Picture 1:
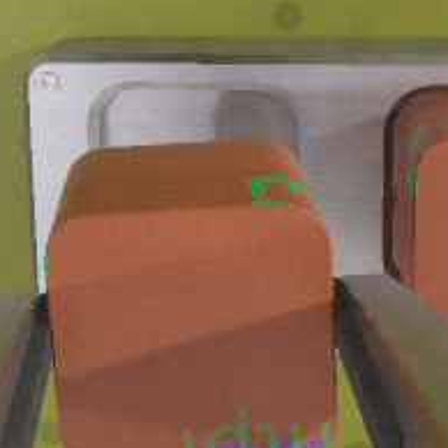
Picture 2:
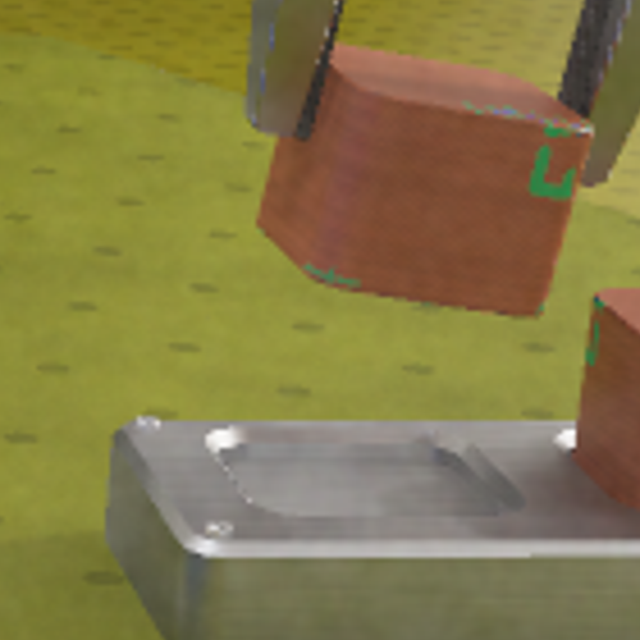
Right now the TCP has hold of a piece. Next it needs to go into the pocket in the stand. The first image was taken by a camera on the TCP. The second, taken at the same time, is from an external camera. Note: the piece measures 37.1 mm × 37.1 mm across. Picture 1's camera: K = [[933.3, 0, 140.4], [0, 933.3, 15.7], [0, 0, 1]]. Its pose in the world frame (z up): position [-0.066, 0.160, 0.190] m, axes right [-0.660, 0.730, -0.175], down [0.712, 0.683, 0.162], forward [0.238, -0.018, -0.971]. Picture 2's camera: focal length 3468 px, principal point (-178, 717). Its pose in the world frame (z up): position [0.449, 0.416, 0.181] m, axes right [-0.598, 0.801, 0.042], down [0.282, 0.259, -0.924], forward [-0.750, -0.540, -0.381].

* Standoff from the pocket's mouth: 31.2 mm
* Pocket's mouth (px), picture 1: (197, 190)
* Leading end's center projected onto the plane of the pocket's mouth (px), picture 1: (207, 187)
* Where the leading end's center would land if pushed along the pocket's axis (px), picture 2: (374, 469)
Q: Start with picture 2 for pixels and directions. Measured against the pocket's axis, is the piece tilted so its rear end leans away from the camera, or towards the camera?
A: Away
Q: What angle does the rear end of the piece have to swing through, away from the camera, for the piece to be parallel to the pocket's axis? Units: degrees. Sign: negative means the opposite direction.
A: -2
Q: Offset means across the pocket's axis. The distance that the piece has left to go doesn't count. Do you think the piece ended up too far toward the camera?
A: No
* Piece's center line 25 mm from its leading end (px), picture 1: (192, 331)
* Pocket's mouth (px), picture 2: (362, 470)
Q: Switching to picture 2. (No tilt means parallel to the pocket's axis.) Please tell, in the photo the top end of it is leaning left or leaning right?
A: right
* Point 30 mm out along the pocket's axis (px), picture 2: (383, 278)
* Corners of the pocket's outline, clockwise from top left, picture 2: (208, 430), (449, 431), (526, 512), (269, 512)
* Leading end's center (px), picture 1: (187, 253)
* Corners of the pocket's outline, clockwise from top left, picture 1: (95, 90), (298, 93), (299, 289), (102, 279)
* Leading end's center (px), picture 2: (396, 269)
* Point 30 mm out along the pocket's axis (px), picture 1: (175, 253)
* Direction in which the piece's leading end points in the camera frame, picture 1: [0.02, -0.17, 0.99]
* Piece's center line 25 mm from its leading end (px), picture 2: (439, 105)
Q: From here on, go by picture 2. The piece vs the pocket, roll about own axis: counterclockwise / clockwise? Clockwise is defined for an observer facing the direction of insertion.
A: Counterclockwise
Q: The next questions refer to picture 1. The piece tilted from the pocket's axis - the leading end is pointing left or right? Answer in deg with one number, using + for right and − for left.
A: -9
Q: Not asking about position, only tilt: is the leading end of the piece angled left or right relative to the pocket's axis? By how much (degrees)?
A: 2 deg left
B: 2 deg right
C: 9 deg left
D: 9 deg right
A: C
